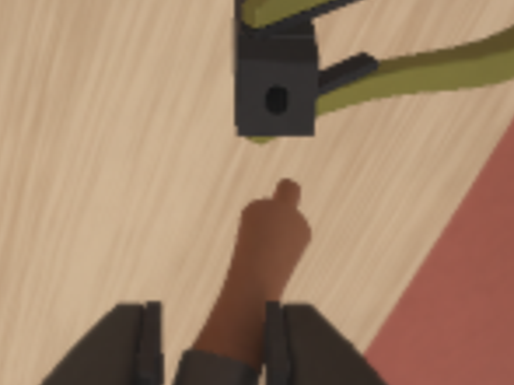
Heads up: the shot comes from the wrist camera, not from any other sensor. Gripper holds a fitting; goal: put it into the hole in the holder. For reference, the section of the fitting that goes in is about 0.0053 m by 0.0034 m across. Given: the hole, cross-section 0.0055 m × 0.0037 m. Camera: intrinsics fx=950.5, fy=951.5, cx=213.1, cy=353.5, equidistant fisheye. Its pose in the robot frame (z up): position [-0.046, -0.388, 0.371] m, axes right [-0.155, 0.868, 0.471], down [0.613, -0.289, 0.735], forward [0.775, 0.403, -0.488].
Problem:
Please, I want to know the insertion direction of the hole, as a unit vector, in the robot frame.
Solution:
[0.05, 0.48, -0.88]
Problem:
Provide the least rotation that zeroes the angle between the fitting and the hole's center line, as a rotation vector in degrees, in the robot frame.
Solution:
[-17, -12, -8]
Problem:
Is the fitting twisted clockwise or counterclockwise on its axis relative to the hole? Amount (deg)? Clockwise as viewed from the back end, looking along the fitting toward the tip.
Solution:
Can't tell exactly from this view: probably between 11° clockwise and 20° counterclockwise. I'd look again from closer, or from another side.
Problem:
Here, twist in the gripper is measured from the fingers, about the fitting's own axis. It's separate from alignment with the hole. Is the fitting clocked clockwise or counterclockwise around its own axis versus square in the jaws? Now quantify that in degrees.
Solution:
Can't tell exactly from this view: somewhere between 22° clockwise and 9° counterclockwise. I'd look again from closer, or from another side.
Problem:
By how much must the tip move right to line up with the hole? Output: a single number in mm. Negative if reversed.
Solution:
-1
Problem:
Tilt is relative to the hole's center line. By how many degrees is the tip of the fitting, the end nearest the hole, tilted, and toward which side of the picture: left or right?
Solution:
20° to the right
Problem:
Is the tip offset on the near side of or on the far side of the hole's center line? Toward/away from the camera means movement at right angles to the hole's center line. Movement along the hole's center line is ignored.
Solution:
near side
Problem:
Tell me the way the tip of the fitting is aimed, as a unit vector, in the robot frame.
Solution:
[-0.20, 0.70, -0.69]
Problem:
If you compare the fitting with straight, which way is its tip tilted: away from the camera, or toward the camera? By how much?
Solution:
Toward the camera, 10 degrees
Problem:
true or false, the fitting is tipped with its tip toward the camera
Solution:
true
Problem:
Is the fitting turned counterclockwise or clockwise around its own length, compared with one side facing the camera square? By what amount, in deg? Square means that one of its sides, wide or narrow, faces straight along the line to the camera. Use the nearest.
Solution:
Can't tell exactly from this view: somewhere between 11° clockwise and 20° counterclockwise. A closer look or another angle would help.
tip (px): [289, 190]
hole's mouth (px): [276, 100]
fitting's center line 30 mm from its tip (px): [221, 374]
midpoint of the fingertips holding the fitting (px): [213, 338]
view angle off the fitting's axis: 52°
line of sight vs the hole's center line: 34°
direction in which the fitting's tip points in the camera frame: [0.31, -0.83, 0.46]
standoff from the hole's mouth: 28 mm
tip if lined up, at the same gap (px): [287, 210]
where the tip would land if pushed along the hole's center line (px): [278, 82]
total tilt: 22°
